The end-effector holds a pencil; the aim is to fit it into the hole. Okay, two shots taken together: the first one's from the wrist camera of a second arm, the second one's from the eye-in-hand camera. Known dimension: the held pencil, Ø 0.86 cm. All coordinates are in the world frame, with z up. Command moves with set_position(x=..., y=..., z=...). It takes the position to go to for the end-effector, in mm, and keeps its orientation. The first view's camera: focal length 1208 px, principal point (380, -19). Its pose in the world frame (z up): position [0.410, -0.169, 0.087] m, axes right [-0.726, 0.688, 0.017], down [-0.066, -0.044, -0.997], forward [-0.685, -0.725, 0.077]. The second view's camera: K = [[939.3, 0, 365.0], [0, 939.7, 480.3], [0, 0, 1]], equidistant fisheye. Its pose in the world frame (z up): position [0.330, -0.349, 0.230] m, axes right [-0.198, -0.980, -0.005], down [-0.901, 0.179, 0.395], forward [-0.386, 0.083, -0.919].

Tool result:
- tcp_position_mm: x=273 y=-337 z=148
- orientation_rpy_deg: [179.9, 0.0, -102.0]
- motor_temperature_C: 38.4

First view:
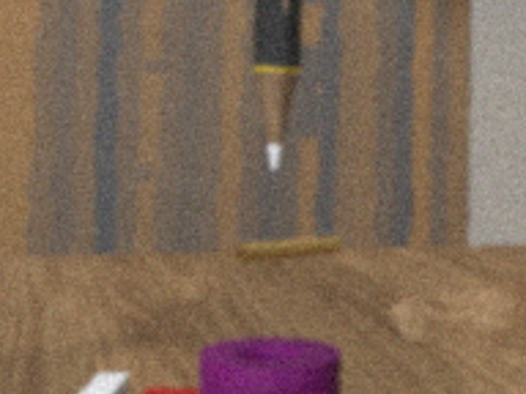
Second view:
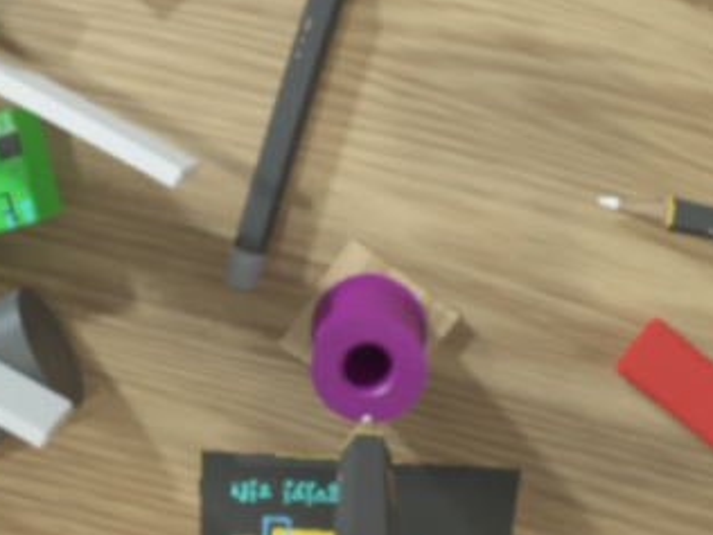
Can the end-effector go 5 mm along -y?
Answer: set_position(x=273, y=-342, z=148)
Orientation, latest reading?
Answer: [179.9, 0.0, -102.0]
